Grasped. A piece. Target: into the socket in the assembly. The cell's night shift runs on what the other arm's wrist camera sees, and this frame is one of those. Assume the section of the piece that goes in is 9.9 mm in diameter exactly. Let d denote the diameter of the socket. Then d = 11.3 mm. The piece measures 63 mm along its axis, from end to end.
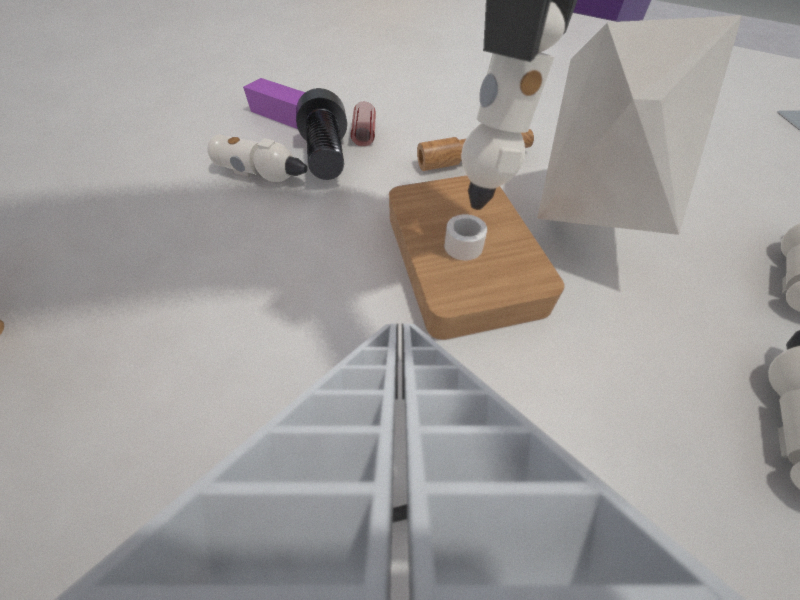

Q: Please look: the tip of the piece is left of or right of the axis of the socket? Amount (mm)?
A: 2 mm right
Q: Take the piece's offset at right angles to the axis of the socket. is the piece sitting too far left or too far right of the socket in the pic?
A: too far right
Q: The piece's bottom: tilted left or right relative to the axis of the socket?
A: left
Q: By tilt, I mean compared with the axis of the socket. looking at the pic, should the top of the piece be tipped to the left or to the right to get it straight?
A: left
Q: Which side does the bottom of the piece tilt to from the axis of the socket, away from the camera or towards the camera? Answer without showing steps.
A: towards
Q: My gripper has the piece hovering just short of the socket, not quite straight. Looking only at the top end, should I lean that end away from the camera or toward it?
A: Toward the camera.
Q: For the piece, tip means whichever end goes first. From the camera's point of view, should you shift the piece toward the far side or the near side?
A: The far side
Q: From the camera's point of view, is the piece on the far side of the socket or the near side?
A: The near side
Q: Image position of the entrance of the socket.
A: [467, 226]
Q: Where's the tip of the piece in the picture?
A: [476, 207]
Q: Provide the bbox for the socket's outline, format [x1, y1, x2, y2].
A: [453, 218, 480, 236]
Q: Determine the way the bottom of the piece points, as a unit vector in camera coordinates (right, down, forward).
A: [-0.16, 0.76, 0.63]
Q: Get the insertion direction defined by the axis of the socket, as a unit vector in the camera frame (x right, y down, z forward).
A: [0.01, 0.61, 0.80]
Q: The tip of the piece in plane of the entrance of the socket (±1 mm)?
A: no
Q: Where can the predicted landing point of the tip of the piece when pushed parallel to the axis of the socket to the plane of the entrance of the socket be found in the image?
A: [471, 229]
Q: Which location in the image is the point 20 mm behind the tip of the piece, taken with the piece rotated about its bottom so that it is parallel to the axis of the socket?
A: [485, 160]
